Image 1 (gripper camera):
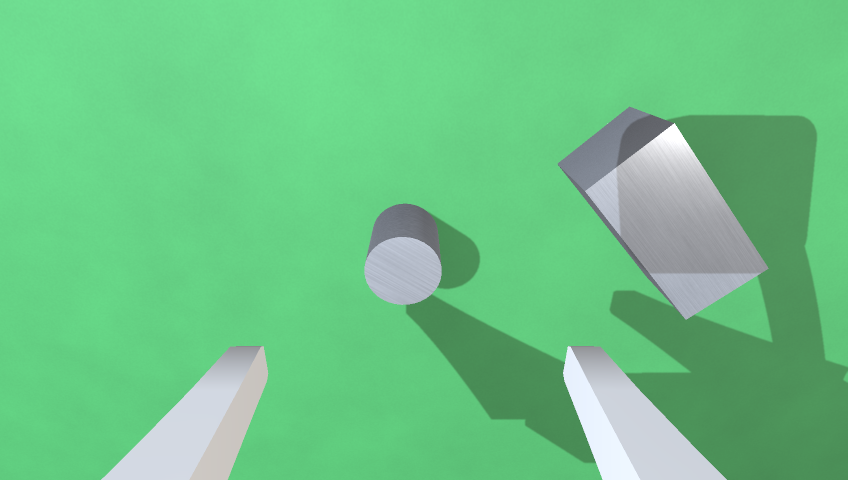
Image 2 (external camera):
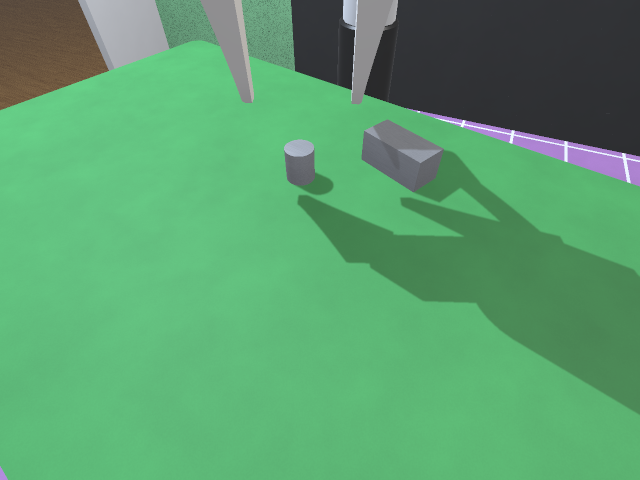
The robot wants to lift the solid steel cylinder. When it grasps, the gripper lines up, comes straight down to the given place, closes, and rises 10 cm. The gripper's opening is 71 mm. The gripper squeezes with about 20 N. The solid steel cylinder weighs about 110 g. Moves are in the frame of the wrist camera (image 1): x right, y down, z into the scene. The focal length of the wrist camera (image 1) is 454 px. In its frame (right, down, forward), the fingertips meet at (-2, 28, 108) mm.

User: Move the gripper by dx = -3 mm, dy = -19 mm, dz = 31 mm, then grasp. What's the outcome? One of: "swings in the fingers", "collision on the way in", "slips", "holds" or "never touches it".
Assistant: never touches it

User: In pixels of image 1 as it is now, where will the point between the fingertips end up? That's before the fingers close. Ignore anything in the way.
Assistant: (406, 270)

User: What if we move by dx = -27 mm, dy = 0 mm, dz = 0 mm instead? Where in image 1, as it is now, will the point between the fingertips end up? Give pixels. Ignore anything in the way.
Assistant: (302, 359)

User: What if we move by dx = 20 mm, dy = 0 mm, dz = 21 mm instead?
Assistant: (489, 339)

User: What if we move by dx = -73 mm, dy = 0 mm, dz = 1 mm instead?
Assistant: (110, 358)
